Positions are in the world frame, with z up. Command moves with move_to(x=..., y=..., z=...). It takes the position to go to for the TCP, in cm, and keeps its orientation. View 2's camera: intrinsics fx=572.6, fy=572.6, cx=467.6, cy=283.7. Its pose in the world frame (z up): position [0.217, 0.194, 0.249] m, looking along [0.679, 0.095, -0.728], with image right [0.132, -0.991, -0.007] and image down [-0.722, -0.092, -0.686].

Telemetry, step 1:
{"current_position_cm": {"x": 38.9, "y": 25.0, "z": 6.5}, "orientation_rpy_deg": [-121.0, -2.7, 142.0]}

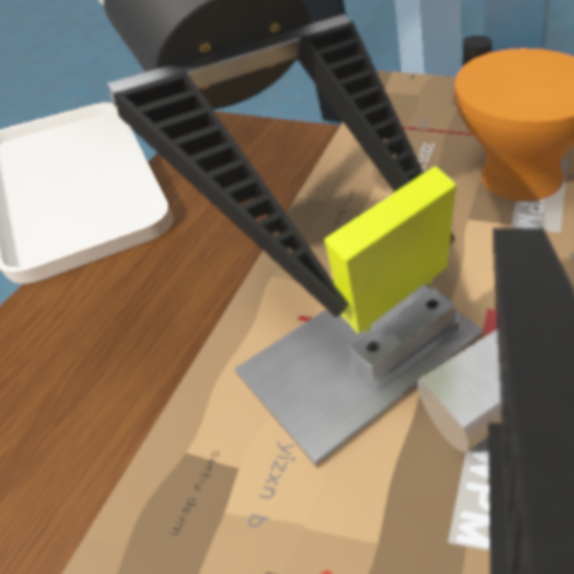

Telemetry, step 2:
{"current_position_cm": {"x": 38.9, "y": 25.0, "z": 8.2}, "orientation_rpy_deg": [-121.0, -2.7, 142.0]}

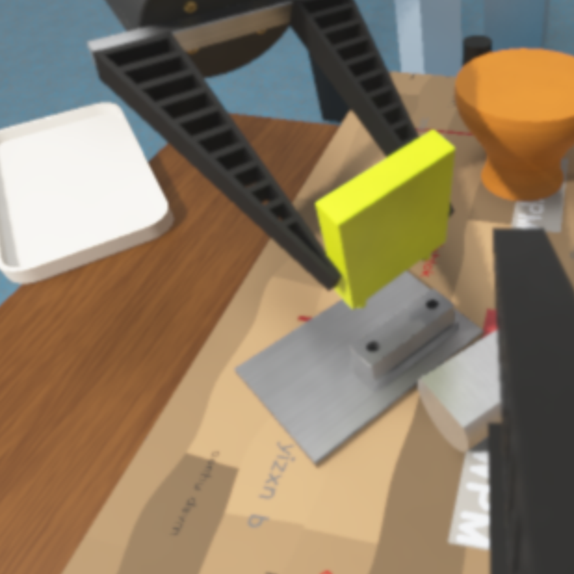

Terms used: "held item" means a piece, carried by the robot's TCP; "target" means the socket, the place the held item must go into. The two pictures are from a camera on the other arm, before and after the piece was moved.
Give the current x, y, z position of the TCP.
{"x": 38.9, "y": 25.0, "z": 8.2}
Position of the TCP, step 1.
{"x": 38.9, "y": 25.0, "z": 6.5}
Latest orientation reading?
[-121.0, -2.7, 142.0]
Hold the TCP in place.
move_to(x=38.9, y=25.0, z=8.2)
